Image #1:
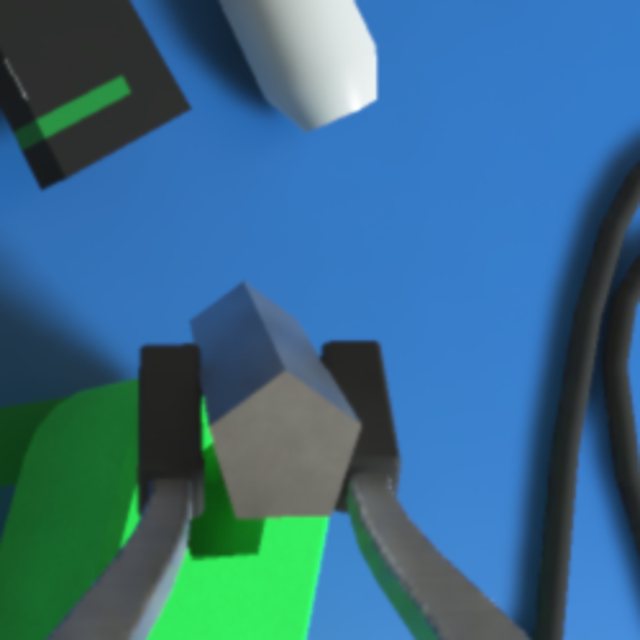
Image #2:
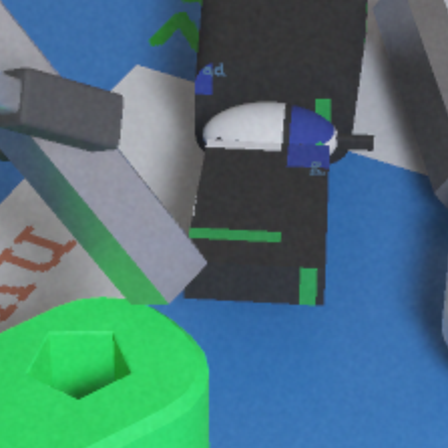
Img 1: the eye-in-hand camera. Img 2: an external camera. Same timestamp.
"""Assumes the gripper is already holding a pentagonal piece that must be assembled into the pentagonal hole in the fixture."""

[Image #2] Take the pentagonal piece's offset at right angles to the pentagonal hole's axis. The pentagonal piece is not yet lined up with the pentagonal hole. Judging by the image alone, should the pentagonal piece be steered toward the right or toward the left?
Toward the left
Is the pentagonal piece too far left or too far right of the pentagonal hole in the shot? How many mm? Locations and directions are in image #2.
Right, 12.7 mm
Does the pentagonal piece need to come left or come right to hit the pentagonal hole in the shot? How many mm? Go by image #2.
Left, 12.7 mm
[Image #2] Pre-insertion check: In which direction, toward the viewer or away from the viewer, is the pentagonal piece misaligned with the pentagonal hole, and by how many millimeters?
Away from the viewer, 13.4 mm
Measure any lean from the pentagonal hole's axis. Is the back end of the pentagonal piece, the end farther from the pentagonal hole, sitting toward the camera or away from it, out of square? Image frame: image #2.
Away from it
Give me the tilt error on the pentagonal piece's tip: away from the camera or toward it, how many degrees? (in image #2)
Toward the camera, 5°
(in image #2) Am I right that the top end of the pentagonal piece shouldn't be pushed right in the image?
No
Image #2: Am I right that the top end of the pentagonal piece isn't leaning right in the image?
Yes
